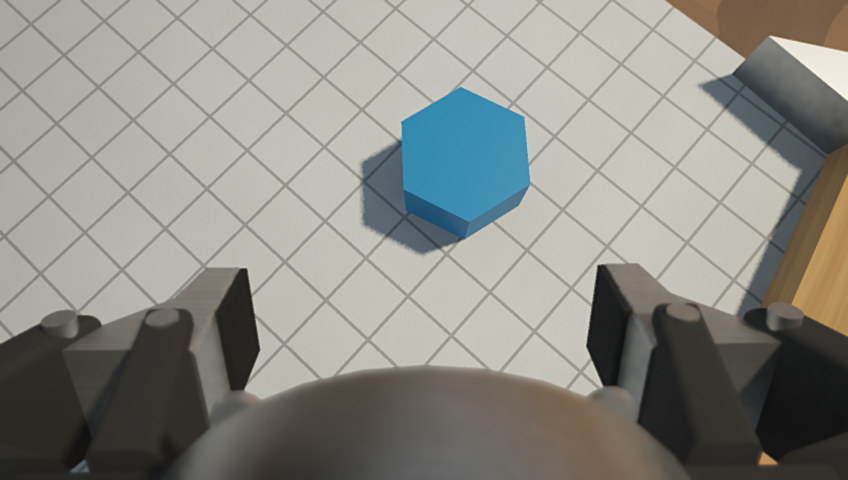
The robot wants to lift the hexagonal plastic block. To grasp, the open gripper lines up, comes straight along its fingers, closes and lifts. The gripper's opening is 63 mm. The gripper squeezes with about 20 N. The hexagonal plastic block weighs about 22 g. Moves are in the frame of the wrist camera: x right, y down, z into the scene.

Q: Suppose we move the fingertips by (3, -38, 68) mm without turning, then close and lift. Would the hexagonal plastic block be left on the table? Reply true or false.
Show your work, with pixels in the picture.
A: Open fingertips: (330, 157) and (538, 155)
Their height above the table: 16 mm
Way in: clear.
The fingers overlap it by 15 mm from their tips.
Width at the pads: 36 mm
Once gripped, the pads press on it head-on.
Weight: about 22 g
Center of mass: (462, 165)
The pads can hold that.
Answer: false
